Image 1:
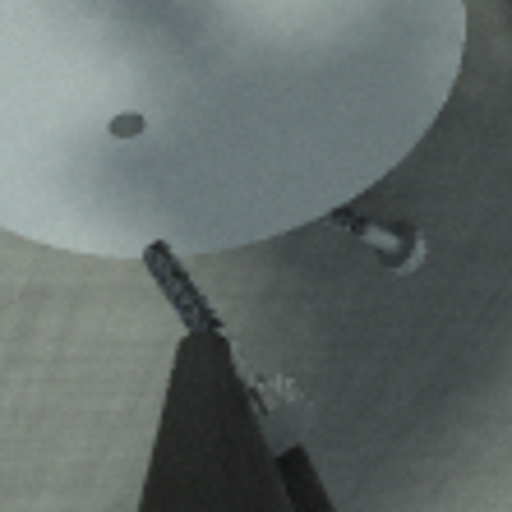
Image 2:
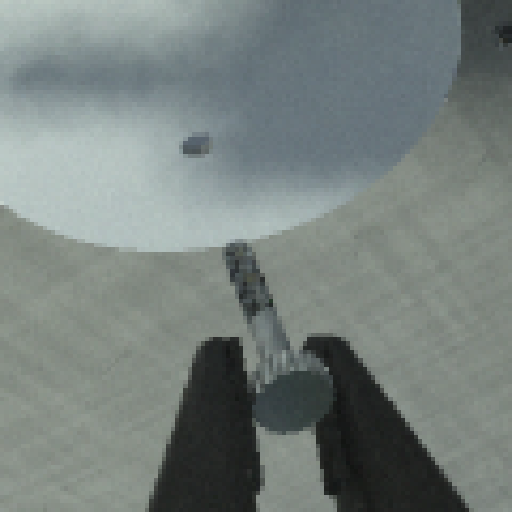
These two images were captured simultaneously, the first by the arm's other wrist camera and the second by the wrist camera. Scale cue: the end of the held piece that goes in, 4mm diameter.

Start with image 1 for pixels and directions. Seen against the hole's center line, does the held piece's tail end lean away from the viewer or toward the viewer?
toward
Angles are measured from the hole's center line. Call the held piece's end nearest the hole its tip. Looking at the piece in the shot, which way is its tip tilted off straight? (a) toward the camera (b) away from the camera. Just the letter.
b
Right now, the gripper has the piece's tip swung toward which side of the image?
Left
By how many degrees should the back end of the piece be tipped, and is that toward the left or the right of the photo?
18°, toward the left.
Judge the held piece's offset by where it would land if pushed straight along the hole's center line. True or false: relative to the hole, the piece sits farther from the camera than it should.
True
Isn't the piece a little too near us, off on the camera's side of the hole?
No
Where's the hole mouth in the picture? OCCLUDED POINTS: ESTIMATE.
(127, 125)
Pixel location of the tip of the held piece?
(155, 252)
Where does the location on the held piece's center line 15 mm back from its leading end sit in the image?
(212, 336)
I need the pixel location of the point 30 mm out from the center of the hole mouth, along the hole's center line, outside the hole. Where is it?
(163, 323)
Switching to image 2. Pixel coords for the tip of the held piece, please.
(236, 252)
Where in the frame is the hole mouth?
(197, 145)
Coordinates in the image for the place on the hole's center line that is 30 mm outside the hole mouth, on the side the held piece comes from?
(236, 324)
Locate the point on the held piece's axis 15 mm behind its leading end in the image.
(263, 321)
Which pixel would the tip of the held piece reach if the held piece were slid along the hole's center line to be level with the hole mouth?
(212, 146)
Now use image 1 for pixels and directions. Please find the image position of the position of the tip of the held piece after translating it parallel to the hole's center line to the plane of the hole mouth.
(133, 135)
